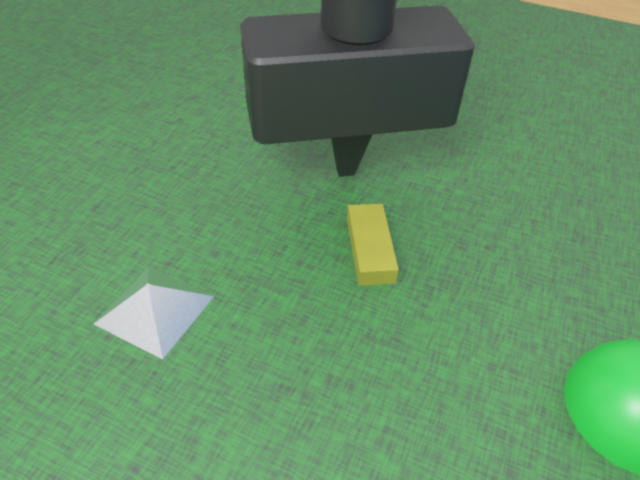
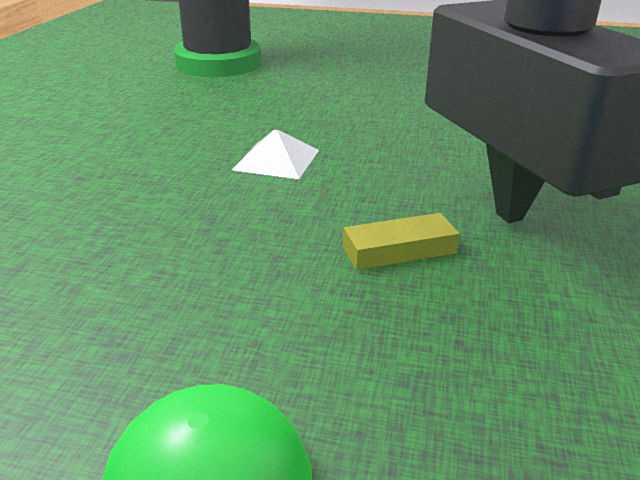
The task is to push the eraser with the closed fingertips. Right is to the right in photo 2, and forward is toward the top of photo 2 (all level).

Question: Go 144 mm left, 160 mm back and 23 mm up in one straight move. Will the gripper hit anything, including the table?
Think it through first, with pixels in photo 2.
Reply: Path of the gripper's tip: (509, 218) to (234, 391)
Height above the table: 4 mm to 27 mm
After 46 mm, a finger hits the eraser at (457, 232).
Answer: Yes.
